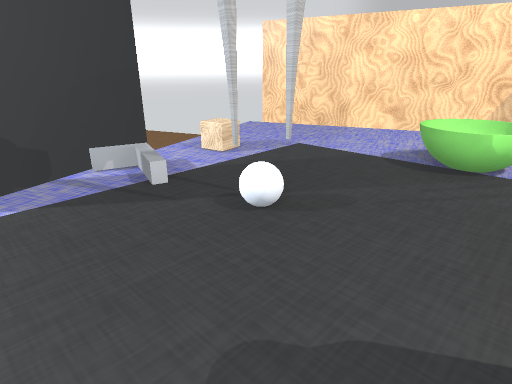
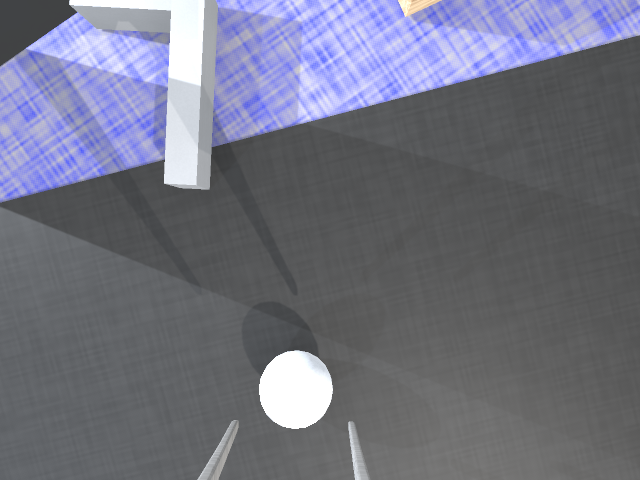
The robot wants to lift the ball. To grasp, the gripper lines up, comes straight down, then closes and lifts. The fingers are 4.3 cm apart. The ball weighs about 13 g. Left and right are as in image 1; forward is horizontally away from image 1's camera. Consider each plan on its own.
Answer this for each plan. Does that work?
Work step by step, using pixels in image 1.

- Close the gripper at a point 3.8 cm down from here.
Open fingertips: (238, 196) and (286, 186)
Their height above the table: 1.2 cm
Way in: clear.
The fingers overlap it by 2.3 cm from their tips.
Width at the pads: 3.3 cm
Once gripped, the pads press on it head-on.
Weight: about 13 g
Center of mass: (261, 184), 0.1 cm horizontally from the middle of where it's gripped
The pads can hold that.
Answer: Yes.

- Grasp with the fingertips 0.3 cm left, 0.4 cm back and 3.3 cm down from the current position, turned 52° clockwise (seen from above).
Open fingertips: (233, 183) and (287, 189)
Their height above the table: 1.7 cm
Way in: clear.
The fingers overlap it by 1.7 cm from their tips.
Width at the pads: 3.3 cm
Once gripped, the pads press on it about 10° from head-on.
Weight: about 13 g
Center of mass: (261, 184), 0.5 cm horizontally from the middle of where it's gripped
The pads can hold that.
Answer: Yes.
